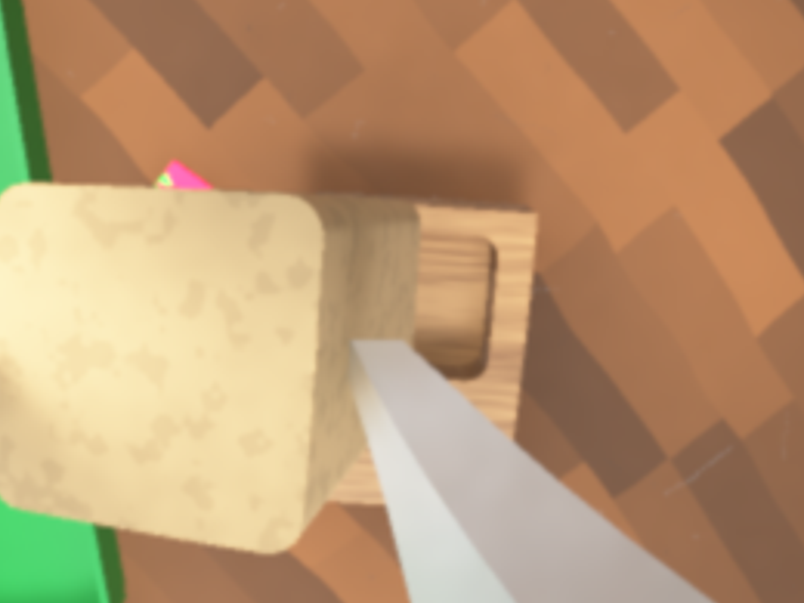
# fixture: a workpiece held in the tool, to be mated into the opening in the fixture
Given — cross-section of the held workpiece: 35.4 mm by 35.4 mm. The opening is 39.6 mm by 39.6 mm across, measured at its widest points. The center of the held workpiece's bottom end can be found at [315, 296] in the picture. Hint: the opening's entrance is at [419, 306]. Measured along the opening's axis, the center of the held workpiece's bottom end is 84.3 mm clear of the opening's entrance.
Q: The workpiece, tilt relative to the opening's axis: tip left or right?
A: Right
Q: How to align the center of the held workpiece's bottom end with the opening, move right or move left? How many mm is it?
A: Right, 25.9 mm
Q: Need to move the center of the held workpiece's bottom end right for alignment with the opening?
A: Yes
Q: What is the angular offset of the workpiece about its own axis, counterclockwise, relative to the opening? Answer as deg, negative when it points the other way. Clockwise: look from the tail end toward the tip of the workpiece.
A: 0
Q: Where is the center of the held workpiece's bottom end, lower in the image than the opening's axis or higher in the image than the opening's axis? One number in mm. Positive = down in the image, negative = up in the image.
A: -21.5
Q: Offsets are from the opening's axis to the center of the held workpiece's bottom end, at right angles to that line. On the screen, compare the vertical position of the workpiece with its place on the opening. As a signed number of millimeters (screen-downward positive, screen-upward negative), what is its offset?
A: -21.5 mm
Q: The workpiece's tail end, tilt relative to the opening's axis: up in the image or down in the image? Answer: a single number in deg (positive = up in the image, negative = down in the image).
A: 8
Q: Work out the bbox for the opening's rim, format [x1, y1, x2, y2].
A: [340, 227, 499, 382]
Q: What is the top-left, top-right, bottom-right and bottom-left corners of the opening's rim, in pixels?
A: [348, 227], [499, 236], [485, 382], [340, 373]
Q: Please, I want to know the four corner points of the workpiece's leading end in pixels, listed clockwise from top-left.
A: [223, 189], [422, 201], [407, 407], [214, 384]
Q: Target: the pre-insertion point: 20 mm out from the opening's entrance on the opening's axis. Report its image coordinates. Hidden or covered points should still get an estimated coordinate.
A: [425, 326]
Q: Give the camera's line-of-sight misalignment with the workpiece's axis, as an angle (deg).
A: 14 deg
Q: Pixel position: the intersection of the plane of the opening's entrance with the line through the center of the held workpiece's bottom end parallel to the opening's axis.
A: [325, 219]
